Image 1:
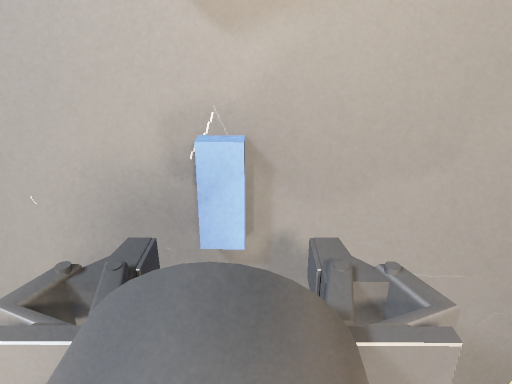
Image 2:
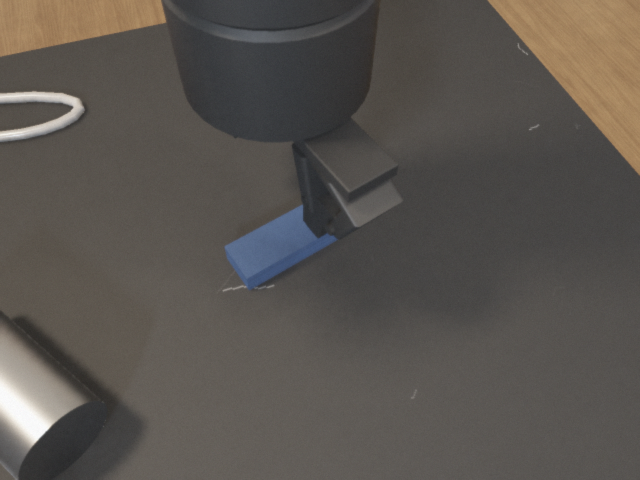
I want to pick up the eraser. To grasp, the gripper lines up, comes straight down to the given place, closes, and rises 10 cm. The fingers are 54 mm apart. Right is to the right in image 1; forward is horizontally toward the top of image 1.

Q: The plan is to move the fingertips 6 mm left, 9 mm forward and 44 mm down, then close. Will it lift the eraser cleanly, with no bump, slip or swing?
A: Yes.

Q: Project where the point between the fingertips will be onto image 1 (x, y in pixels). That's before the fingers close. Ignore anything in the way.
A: (227, 187)
